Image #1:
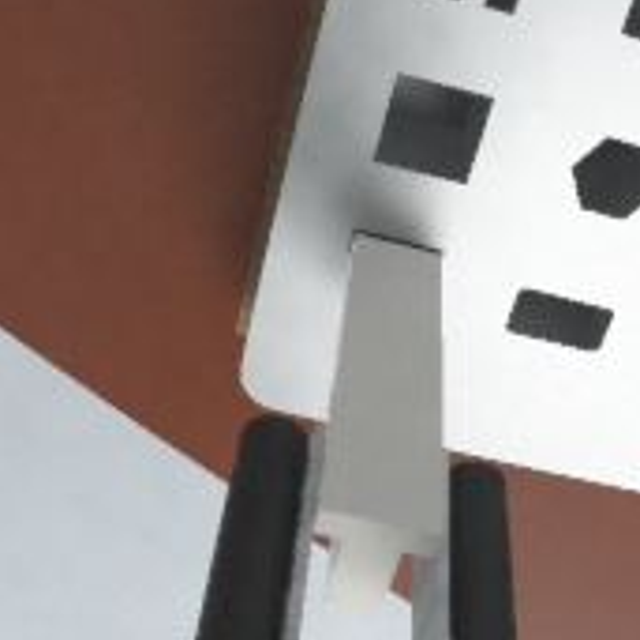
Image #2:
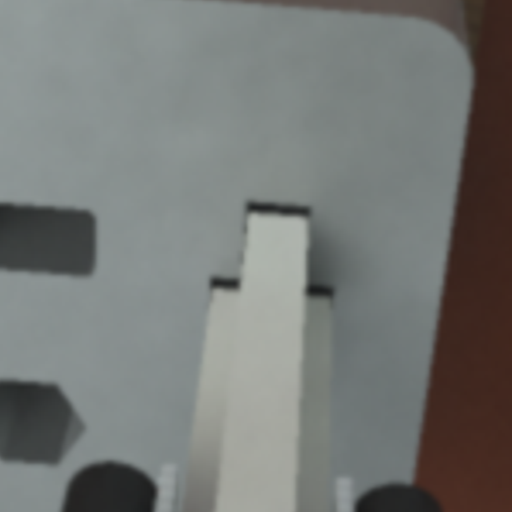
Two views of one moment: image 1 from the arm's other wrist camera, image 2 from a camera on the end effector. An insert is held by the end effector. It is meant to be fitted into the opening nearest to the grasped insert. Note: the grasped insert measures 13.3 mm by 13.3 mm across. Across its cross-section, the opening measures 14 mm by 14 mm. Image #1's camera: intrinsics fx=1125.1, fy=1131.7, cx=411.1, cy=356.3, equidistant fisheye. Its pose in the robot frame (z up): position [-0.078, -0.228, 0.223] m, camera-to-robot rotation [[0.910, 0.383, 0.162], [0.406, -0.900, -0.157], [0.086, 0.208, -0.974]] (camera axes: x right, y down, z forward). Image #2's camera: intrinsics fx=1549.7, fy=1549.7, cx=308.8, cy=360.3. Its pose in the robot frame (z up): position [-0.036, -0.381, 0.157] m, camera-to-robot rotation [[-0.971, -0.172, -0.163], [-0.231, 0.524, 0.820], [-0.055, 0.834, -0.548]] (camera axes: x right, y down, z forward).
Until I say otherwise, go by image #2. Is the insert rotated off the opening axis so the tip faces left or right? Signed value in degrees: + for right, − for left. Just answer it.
0
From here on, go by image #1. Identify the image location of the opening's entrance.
(388, 278)
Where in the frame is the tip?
(387, 282)
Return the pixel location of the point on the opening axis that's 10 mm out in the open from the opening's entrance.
(385, 313)
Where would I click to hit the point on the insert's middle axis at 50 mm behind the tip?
(370, 503)
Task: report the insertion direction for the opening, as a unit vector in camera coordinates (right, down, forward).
[0.02, -0.56, 0.83]
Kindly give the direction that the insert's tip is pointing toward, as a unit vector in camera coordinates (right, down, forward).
[0.02, -0.56, 0.83]
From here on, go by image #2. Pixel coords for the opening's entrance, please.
(274, 259)
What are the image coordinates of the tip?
(274, 268)
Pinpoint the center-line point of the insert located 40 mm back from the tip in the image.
(256, 499)
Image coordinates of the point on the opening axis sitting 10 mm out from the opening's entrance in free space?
(270, 307)
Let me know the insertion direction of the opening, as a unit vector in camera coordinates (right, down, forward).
[0.03, -0.56, 0.83]
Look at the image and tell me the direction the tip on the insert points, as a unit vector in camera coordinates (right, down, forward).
[0.02, -0.56, 0.83]
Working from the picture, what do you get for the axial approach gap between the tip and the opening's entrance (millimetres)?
1.6 mm
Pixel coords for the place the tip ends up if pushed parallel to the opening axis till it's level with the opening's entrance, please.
(274, 261)
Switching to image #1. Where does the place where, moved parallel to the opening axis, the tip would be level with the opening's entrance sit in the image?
(388, 276)
